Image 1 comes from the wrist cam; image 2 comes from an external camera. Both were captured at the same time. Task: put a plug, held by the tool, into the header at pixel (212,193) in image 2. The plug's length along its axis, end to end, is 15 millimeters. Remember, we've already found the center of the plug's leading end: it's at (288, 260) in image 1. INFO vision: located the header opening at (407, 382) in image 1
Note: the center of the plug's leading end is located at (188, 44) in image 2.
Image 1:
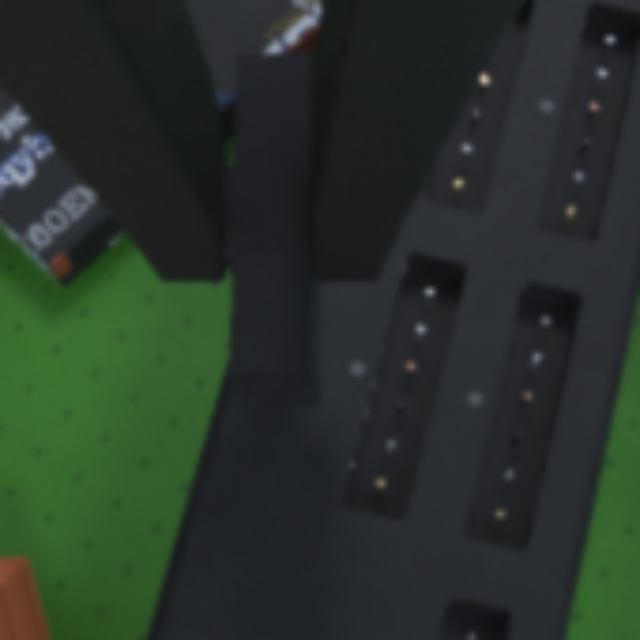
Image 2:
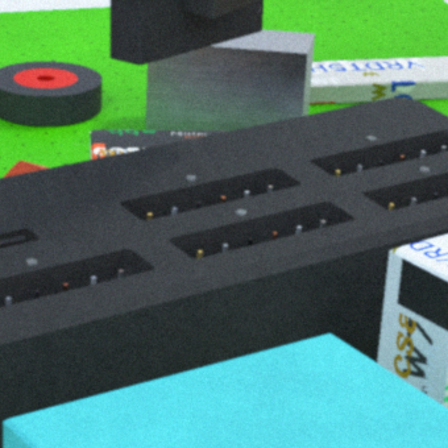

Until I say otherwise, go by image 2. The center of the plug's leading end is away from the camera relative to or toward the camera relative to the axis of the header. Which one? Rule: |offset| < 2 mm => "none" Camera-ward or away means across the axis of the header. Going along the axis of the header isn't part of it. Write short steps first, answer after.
Image 2: leading end at (188, 44), header at (212, 193)
Image 1: leading end at (288, 260), header at (407, 382)
Let g be the gap along the axis, d the offset away from image 2's camera, and s the offset to the right in image 2
s ≈ -7.8 mm
In image 2 it looks 29.4 mm out along the axis: 0.9 g + 0.43 d + 0.01 s = 29.4
In image 1 it looks -18.4 mm across the axis (right is positive): -0.8 d + 0.6 s = -18.4
Solving: g = 24.6 mm, d = 17.2 mm
Final answer: Away
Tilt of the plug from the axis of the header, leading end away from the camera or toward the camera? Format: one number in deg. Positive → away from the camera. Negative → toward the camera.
-6
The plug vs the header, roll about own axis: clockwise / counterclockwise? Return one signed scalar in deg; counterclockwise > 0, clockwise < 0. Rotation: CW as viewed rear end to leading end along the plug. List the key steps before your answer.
Across its leading end, its midline runs from (172, 40) to (204, 48)
Matched to the header, that would run from (176, 40) to (200, 48)
So it's rolled about 15° counterclockwise
Final answer: 15
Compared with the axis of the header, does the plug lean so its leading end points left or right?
Right
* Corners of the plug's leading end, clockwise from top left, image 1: (257, 125), (322, 122), (322, 406), (253, 408)
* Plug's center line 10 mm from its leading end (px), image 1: (277, 225)
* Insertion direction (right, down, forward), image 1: [-0.02, 0.23, 0.97]
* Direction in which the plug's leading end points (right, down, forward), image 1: [0.10, 0.28, 0.96]
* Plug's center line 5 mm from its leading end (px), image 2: (189, 20)
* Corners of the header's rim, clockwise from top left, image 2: (117, 202), (276, 167), (303, 184), (142, 221)
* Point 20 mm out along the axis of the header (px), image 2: (222, 100)
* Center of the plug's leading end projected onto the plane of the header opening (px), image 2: (178, 155)
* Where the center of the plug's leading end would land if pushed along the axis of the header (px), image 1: (291, 325)
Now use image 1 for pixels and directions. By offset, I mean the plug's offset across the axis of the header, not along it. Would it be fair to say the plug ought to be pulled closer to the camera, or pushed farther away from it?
pulled
